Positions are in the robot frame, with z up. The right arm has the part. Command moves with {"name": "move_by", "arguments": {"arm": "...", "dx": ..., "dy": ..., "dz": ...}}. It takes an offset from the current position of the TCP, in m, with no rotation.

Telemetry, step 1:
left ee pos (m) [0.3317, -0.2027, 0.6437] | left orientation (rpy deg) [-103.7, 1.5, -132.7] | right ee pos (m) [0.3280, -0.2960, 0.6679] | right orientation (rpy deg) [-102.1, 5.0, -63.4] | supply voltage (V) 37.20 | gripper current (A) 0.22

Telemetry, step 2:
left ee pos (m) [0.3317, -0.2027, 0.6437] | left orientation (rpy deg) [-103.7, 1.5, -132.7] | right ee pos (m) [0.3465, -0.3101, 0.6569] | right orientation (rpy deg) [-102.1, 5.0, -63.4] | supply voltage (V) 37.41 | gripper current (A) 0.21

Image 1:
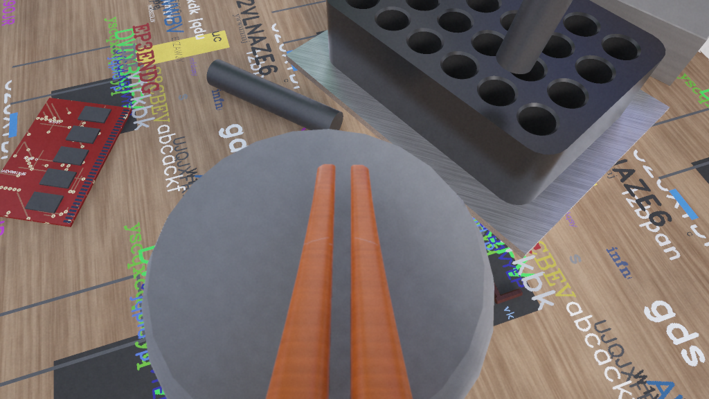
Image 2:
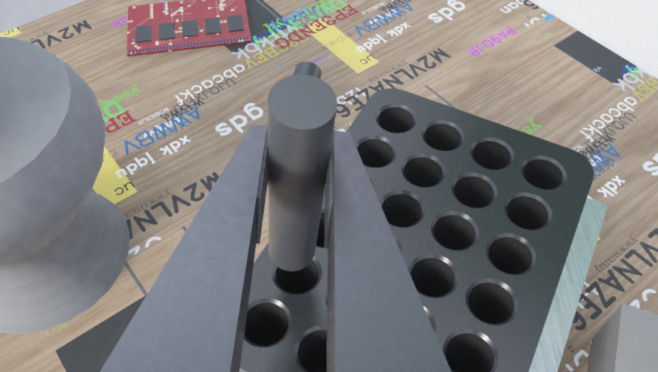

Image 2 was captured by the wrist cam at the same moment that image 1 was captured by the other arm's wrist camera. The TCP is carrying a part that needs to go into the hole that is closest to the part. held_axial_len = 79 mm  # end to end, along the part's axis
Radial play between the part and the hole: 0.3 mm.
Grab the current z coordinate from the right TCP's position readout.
0.6569 m
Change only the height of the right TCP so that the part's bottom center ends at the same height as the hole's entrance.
{"name": "move_by", "arguments": {"arm": "right", "dx": 0.0000, "dy": 0.0000, "dz": -0.0188}}
